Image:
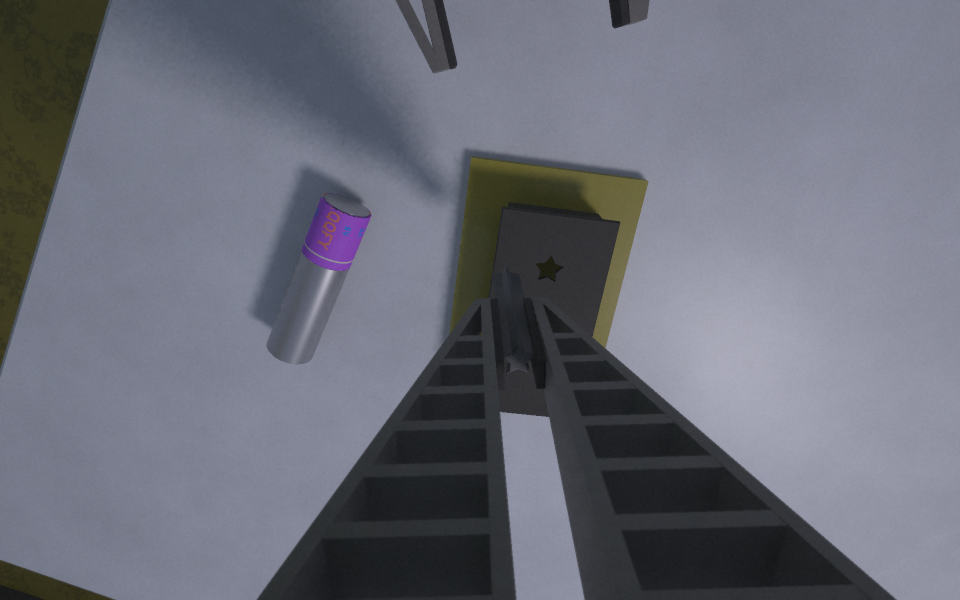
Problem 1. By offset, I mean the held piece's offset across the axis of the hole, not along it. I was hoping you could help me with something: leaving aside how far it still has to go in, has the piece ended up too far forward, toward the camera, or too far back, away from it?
forward

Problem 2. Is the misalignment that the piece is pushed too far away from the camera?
No

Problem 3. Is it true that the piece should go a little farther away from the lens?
Yes

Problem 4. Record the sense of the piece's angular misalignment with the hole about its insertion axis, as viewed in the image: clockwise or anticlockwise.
anticlockwise

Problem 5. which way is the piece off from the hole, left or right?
left
